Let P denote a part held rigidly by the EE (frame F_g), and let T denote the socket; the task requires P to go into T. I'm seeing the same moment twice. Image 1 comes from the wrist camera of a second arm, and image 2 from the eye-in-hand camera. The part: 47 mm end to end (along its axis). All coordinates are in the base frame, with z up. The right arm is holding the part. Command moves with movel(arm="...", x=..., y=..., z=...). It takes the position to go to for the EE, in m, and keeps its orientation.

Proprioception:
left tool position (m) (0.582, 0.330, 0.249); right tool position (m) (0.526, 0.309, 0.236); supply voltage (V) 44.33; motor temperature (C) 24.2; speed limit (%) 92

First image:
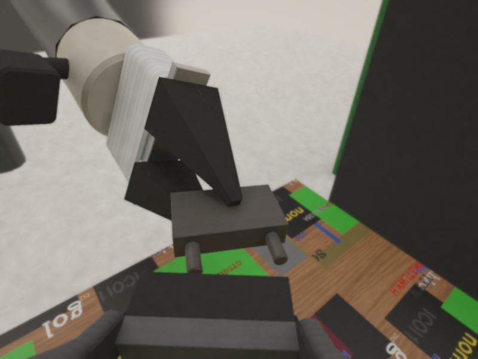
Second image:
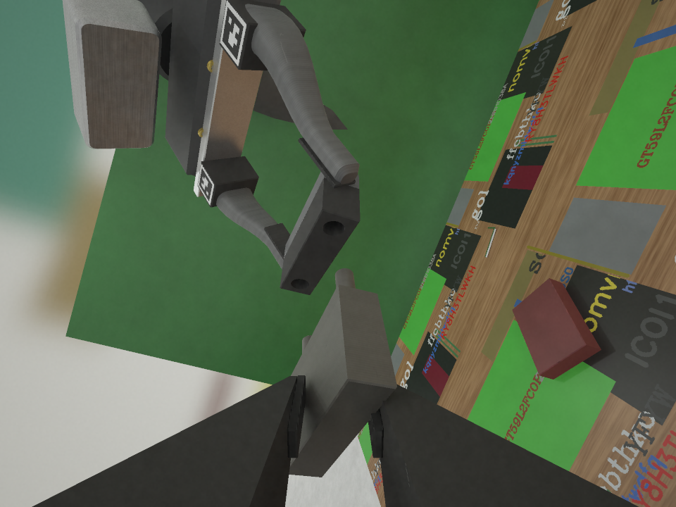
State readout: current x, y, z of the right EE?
(0.526, 0.309, 0.236)
